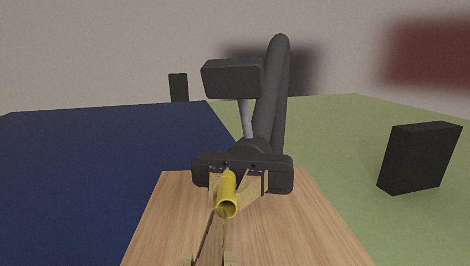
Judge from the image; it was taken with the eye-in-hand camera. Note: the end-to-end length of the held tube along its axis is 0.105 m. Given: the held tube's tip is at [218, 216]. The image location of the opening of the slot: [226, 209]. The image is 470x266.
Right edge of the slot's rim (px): [235, 209]
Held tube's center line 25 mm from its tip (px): [216, 227]
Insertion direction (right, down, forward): [-0.02, -0.17, 0.98]
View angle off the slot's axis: 29 degrees
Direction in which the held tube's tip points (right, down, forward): [0.00, 0.07, 1.00]
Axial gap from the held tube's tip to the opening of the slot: 3.5 mm
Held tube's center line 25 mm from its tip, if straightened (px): [217, 235]
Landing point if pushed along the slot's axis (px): [219, 214]
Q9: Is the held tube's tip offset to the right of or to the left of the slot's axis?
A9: Left
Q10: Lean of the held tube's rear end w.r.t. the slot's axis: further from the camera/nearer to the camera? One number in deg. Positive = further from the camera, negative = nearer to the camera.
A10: -14
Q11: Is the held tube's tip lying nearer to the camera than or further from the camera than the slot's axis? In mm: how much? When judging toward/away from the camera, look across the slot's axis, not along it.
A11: 4.7 mm further
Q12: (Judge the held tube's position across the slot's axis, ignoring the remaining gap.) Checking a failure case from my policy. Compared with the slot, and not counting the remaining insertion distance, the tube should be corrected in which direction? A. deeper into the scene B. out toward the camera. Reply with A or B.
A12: B
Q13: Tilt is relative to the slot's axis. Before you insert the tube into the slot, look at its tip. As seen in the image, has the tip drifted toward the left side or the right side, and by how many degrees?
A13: The right side, 2 degrees
